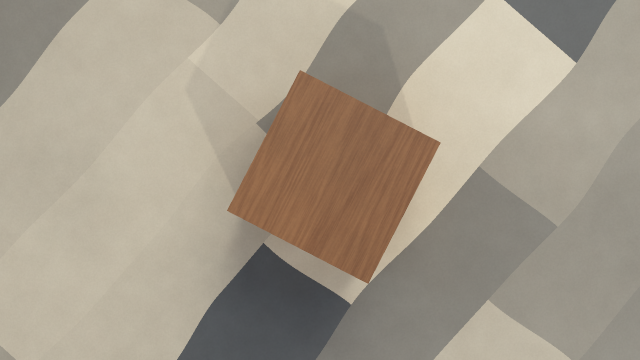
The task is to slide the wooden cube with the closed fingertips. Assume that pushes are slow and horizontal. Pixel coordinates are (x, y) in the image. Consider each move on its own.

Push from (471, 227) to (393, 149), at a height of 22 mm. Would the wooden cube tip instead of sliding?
No

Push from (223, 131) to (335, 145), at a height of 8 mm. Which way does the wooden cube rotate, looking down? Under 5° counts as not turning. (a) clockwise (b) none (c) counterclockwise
a

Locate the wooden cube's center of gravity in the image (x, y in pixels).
(332, 178)
